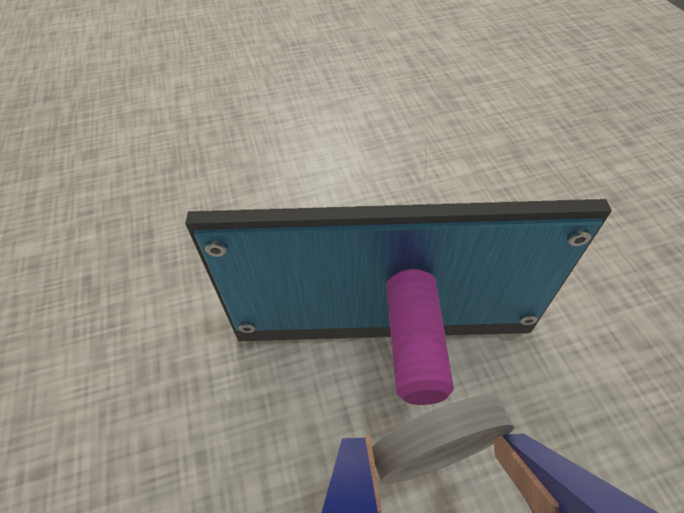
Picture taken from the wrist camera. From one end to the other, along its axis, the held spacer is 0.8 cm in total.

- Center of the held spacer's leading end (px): [434, 426]
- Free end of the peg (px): [425, 397]
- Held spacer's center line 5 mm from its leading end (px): [443, 445]
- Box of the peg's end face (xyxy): [403, 389, 448, 405]
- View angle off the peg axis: 70.9 degrees
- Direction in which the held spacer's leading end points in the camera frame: [-0.32, -0.77, 0.55]
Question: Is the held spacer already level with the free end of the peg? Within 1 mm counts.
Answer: No
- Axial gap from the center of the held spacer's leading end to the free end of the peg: 11 mm
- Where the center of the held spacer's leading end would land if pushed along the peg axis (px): [429, 385]
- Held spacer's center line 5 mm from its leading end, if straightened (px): [437, 446]
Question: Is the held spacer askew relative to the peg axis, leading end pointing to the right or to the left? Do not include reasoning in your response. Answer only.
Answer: Left
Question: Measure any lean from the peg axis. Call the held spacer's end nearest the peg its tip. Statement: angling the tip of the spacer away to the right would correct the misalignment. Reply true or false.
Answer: true
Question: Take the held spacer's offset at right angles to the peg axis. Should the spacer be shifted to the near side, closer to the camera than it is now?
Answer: No
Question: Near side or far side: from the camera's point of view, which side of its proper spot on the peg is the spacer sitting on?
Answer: Near side
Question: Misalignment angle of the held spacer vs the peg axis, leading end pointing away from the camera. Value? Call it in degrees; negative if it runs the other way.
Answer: -4.4
